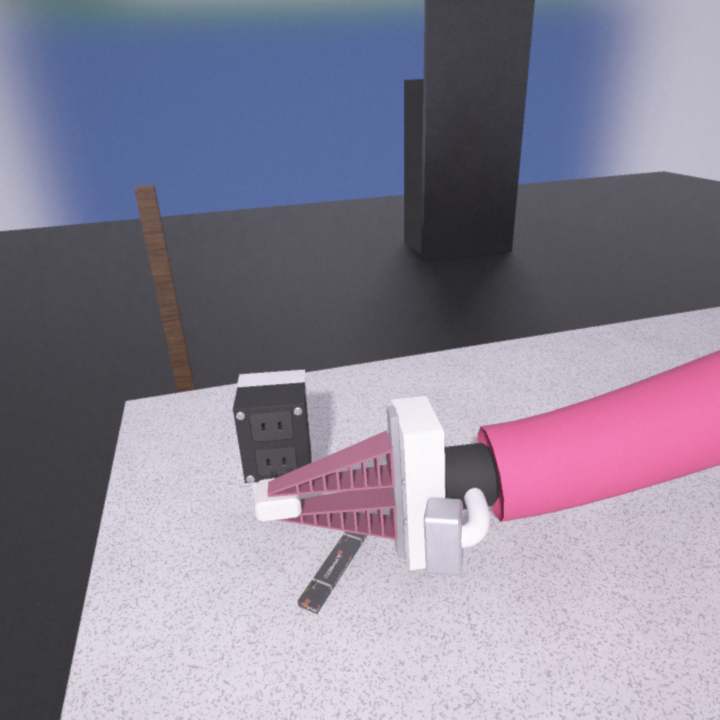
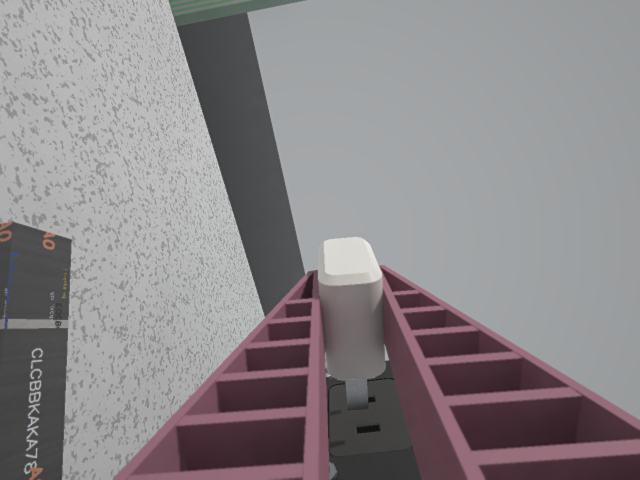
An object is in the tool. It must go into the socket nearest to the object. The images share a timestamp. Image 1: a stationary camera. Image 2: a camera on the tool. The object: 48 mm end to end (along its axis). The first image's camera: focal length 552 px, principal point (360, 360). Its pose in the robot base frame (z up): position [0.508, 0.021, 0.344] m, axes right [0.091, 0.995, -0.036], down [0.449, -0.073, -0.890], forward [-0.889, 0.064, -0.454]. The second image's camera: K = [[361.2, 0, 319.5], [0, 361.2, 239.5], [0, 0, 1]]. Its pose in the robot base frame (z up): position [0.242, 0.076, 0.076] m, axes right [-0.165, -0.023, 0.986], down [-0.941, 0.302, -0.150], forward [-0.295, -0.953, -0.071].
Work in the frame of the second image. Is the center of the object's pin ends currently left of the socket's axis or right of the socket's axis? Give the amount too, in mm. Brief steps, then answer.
Tip at (355, 393), socket at (365, 413)
Gap along the axis ≈ 11.0 mm
Pushed straight in, it lands at (360, 421)
Its miss has a component of 6.7 px left
Scale that way ≈ 2.99 px/mm
Offset = 6.7 / 2.99 = 2.2 mm
Answer: left, 2.2 mm

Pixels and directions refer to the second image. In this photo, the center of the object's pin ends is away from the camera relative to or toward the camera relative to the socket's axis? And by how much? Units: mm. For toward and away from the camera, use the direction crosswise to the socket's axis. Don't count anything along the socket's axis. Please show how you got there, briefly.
The second image: tip at (355, 393), socket at (365, 413)
The first image: tip at (280, 472), socket at (276, 462)
Let g be the gap along the axis, d the offset away from the second image's camera, and s the offset to the right in the second image
s ≈ -2.2 mm
In the second image it looks 5.9 mm out along the axis: 0.73 g + 0.69 d + 0.01 s = 5.9
In the first image it looks 3.4 mm across the axis (right is positive): -0.98 d - 0.19 s = 3.4
Solving: g = 11.0 mm, d = -3.0 mm
Answer: toward, 3.0 mm

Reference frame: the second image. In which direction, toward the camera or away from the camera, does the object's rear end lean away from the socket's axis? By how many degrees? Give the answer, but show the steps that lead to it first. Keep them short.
Tip at (355, 393)
30 mm back along its center line: (350, 311)
If it were straight, that would be at (342, 311)
The difference has a component of 1.0 px toward the camera
At about 1.66 px/mm, that's 1.0 / 1.66 = 0.6 mm
Its rear end leans asin(0.6 / 30) = 1° that way, so its tip points away from the camera
Answer: toward, 1°

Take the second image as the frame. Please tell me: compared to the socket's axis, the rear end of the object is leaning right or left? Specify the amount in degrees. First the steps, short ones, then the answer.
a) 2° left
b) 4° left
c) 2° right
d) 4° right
Tip at (355, 393)
30 mm back along its center line: (350, 311)
If it were straight, that would be at (342, 311)
The difference has a component of 7.9 px right
At about 3.37 px/mm, that's 7.9 / 3.37 = 2.3 mm
Its rear end leans asin(2.3 / 30) = 4° that way, so its tip points left
Answer: d
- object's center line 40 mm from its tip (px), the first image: (278, 504)
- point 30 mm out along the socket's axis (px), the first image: (274, 486)
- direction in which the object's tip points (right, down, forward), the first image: [-0.11, -0.38, 0.92]
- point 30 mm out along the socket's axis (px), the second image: (353, 336)
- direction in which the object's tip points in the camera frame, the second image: [0.09, 0.94, 0.32]
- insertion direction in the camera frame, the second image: [0.16, 0.94, 0.29]
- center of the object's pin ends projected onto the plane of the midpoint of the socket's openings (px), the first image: (280, 464)

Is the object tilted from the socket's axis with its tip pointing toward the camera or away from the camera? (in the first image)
away

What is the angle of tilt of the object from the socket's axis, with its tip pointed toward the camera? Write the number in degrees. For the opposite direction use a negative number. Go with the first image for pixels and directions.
-5
